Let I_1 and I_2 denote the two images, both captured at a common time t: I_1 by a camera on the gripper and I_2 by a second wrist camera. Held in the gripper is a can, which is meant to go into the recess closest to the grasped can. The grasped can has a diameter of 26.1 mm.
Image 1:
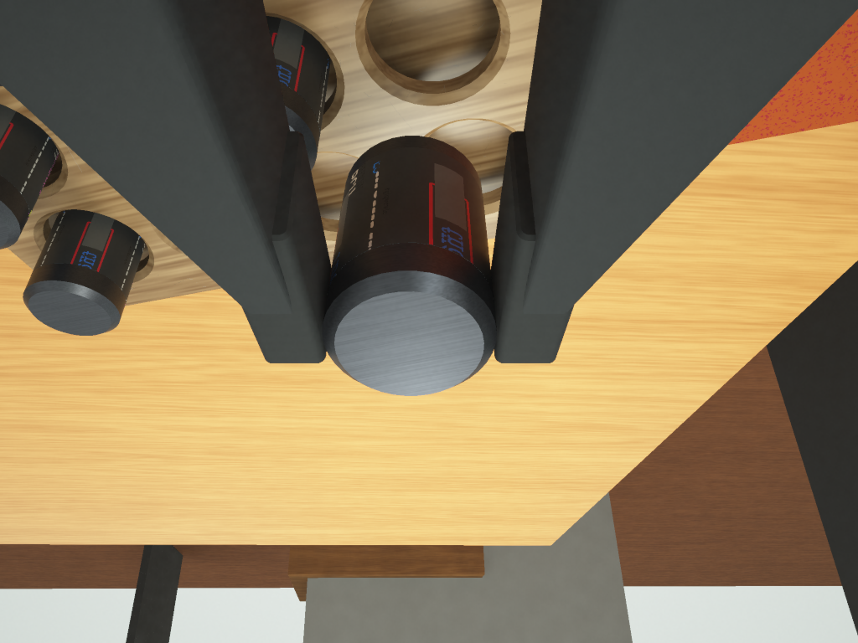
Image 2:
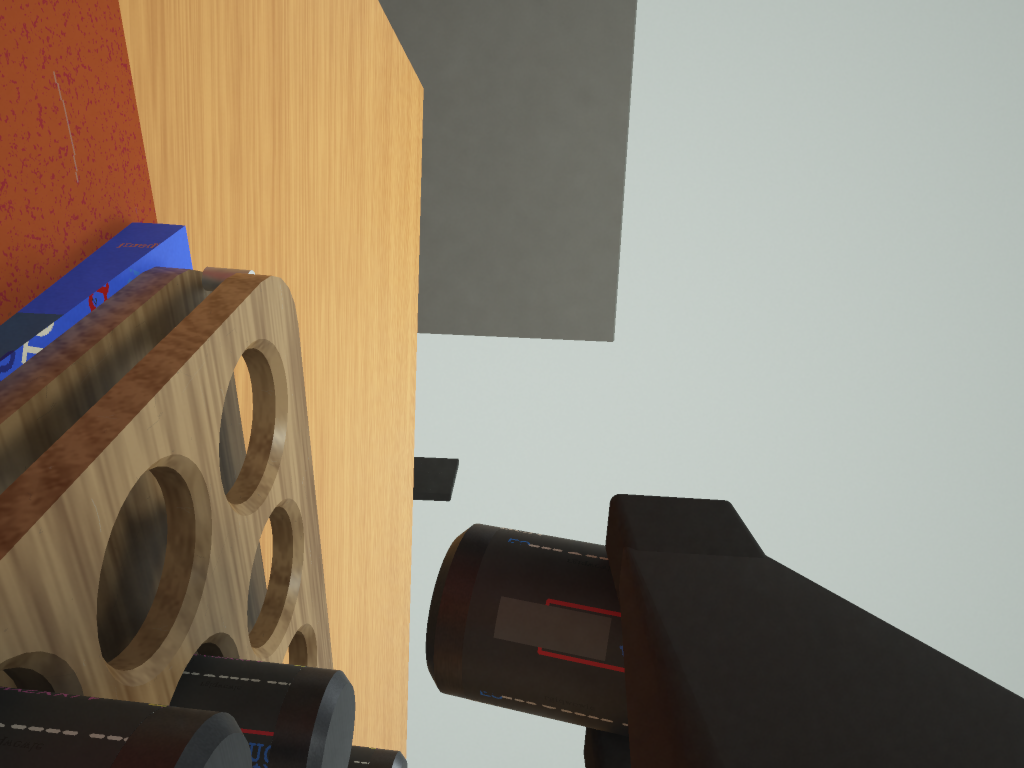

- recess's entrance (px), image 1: (432, 40)
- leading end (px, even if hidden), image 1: (413, 192)
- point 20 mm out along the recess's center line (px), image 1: (432, 95)
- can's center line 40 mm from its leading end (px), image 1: (409, 340)
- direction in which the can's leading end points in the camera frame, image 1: [0.00, -0.70, 0.72]
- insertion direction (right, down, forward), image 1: [0.00, -0.82, 0.58]
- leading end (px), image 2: (451, 604)
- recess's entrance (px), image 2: (162, 567)
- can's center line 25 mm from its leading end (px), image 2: (609, 636)
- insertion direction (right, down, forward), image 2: [-0.99, -0.09, 0.06]
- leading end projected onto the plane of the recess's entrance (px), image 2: (176, 575)
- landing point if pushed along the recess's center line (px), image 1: (416, 57)

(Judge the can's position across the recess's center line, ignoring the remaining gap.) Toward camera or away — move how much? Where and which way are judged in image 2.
5 mm toward the camera.

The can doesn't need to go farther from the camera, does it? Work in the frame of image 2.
No, it doesn't.

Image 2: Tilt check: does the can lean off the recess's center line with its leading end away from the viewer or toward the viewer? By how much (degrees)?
away, 9°

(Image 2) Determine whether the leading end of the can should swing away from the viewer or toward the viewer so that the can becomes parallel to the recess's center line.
toward

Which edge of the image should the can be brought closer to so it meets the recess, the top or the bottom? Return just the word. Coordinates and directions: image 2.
top

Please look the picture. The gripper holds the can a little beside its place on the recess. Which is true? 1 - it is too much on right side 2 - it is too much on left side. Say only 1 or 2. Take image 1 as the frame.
2

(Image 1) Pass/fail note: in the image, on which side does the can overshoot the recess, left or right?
Left
